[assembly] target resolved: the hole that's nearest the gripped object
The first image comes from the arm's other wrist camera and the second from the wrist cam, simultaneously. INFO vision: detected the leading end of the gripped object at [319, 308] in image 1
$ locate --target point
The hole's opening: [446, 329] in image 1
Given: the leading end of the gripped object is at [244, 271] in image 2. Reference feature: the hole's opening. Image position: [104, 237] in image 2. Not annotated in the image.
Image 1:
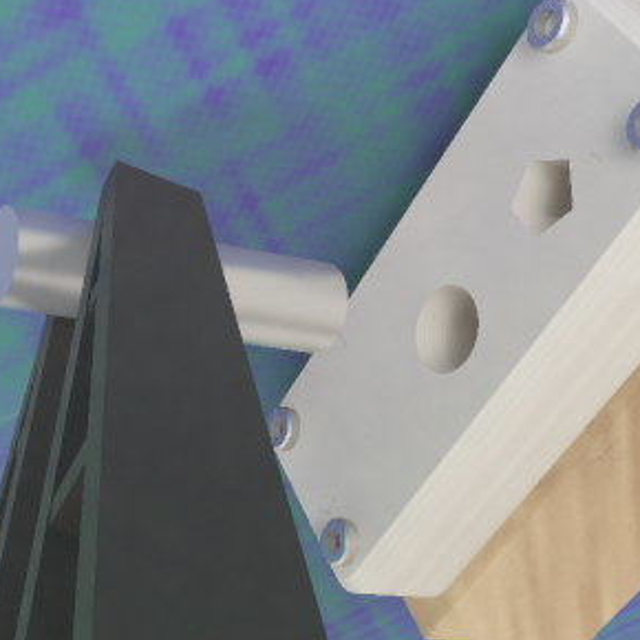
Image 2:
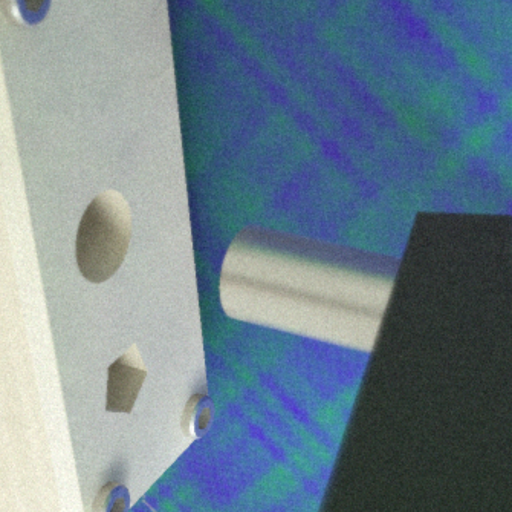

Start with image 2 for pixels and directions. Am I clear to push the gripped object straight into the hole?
Yes. It's lined up and straight, so push it straight in.
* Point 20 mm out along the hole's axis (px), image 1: [297, 304]
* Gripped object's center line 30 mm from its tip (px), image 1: [65, 266]
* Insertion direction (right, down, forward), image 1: [0.91, 0.13, 0.40]
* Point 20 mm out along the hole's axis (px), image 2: [267, 277]
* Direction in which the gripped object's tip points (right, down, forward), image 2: [-0.90, -0.24, 0.36]
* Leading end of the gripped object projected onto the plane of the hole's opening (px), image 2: [104, 237]
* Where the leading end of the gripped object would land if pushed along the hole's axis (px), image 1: [446, 329]
